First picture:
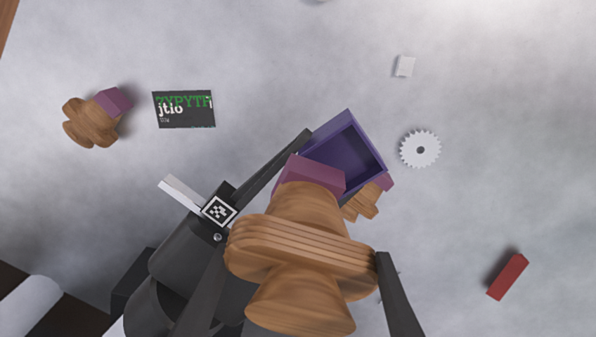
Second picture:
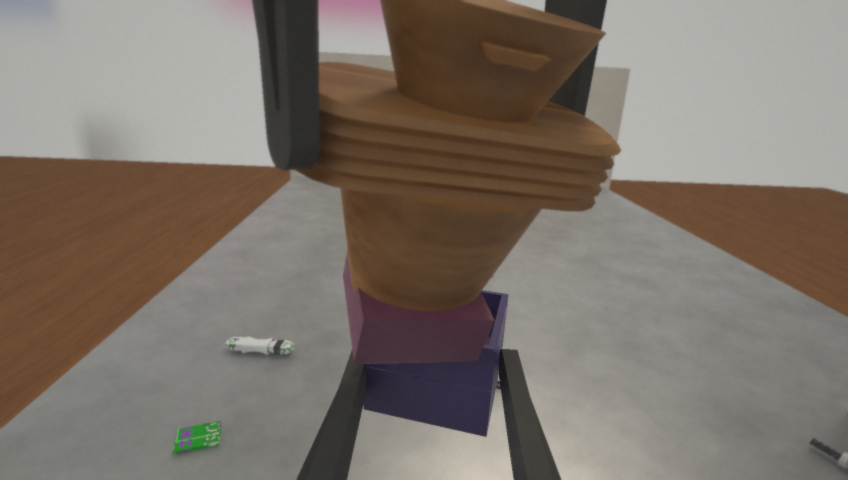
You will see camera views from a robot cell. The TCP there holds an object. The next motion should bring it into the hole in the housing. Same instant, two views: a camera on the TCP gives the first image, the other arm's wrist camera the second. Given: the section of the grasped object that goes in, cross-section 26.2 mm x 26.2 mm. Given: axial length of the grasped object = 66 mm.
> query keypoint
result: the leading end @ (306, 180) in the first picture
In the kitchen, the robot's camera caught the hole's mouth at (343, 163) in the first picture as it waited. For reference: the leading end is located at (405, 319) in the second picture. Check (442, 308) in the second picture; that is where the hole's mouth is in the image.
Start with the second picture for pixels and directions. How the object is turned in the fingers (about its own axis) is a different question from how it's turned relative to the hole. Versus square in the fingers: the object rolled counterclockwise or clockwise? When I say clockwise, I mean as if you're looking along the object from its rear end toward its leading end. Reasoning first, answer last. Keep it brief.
Across its leading end, its midline runs from (349, 318) to (456, 319)
Square in the fingers, that would run from (356, 334) to (447, 306)
So it's rolled about 21° clockwise
Answer: Clockwise

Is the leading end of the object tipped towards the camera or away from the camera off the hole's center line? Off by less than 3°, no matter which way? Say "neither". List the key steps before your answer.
If it were straight, the object would be seen about 62° from end-on
It's seen about 48° from end-on
Its rear end leans 62 - 48 = 14° towards the camera, so its leading end points away from the camera
Answer: Away

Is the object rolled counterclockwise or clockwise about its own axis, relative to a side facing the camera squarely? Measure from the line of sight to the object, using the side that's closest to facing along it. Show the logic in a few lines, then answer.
Across its leading end, its midline runs from (349, 318) to (456, 319)
Square to the camera, that would run from (352, 304) to (458, 334)
So it's rolled about 22° counterclockwise
Answer: Counterclockwise

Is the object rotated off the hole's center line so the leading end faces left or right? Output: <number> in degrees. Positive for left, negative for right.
+11

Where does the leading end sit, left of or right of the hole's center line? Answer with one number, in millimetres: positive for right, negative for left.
-9.0

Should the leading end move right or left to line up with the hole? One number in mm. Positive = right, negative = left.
+9.0

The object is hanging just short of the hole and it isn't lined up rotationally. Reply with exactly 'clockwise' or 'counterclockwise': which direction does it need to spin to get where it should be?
clockwise

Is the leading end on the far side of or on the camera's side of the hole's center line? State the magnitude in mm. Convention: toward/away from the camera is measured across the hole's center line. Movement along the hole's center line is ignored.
Camera's side, 16.3 mm

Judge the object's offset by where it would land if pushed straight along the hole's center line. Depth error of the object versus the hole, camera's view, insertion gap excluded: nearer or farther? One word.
nearer

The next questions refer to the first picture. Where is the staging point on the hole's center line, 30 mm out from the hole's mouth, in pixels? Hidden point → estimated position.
(349, 192)

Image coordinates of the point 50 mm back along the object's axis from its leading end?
(303, 275)

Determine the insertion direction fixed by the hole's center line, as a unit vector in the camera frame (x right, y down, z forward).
[0.04, -0.38, 0.92]

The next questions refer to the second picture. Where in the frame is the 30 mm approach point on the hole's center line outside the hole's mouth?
(450, 197)

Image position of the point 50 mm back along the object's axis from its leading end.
(466, 104)

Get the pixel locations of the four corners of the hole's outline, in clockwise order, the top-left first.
(407, 280), (501, 295), (488, 345), (373, 324)

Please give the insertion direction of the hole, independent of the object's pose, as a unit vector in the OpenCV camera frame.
[-0.05, 0.95, 0.31]

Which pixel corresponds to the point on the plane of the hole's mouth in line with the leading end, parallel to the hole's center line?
(404, 339)

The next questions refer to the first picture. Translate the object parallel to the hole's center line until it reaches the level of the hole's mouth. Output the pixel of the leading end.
(306, 175)

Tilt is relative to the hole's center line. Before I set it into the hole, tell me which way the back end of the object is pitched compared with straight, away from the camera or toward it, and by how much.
Away from the camera by 18°
